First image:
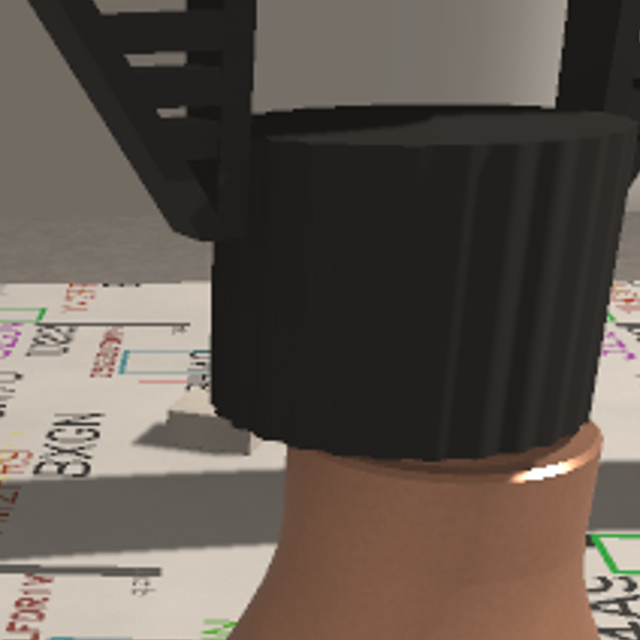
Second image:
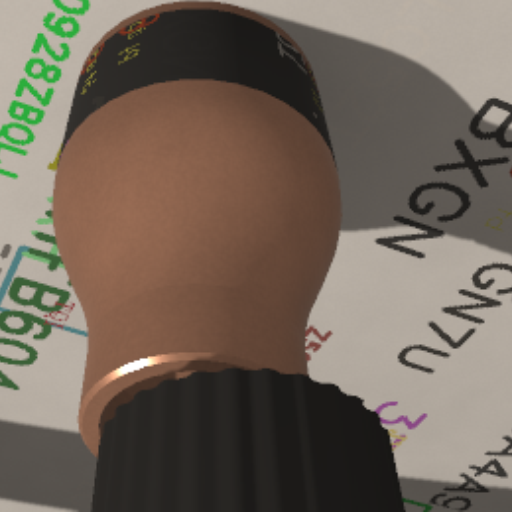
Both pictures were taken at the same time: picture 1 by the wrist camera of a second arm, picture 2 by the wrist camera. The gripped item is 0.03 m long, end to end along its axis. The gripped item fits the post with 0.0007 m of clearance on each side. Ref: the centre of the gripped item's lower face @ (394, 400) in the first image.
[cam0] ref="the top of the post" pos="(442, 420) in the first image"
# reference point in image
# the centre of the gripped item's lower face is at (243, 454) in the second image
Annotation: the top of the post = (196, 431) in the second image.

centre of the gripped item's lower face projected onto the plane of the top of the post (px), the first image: (391, 429)
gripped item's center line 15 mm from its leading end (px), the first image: (406, 266)
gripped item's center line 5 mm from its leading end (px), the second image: (245, 489)
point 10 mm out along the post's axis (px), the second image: (196, 500)
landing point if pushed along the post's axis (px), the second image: (242, 430)
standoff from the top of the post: 3.6 mm
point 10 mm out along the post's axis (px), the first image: (452, 337)
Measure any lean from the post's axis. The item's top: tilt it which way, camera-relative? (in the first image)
Toward the camera.
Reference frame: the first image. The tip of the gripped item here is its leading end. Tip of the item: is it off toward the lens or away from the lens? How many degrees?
Toward the lens, 1.6°
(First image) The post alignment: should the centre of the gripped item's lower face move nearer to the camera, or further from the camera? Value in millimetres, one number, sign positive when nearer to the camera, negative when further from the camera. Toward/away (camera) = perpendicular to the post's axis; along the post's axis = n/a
-4.2
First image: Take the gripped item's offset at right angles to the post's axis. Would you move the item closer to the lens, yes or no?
No
